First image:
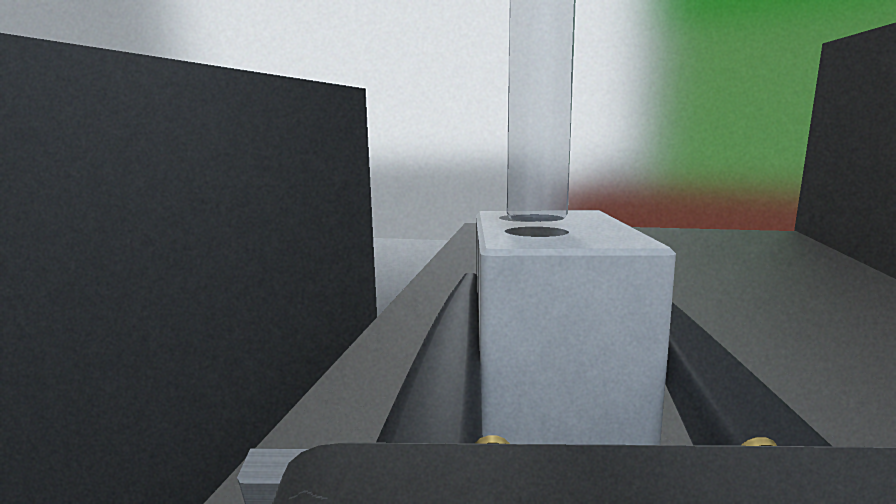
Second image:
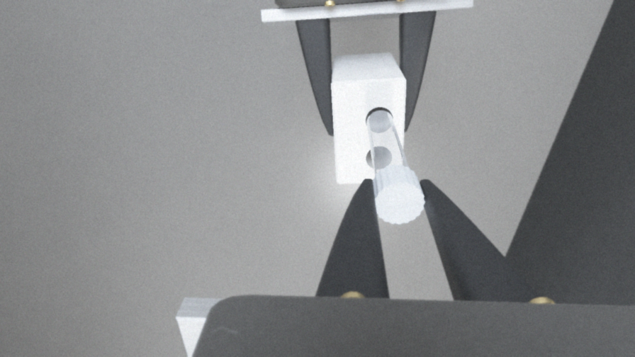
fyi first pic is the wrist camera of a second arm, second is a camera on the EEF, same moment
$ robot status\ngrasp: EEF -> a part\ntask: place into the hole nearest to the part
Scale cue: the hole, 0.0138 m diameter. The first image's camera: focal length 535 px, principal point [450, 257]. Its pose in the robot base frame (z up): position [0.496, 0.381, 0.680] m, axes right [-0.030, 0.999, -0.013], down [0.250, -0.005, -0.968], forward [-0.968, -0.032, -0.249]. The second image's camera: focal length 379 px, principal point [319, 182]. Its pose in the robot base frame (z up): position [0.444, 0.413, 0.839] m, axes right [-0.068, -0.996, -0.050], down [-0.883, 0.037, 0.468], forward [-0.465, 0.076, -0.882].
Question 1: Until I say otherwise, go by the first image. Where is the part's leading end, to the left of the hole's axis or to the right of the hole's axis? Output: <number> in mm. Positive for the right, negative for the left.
0.0
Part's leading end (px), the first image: [536, 217]
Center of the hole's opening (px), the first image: [536, 231]
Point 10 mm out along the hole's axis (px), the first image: [537, 185]
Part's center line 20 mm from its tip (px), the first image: [539, 122]
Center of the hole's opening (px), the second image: [379, 120]
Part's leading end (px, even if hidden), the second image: [379, 122]
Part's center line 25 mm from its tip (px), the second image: [384, 143]
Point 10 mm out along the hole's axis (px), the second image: [381, 127]
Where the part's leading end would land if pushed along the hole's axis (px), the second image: [379, 120]
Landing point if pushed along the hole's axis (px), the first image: [536, 231]
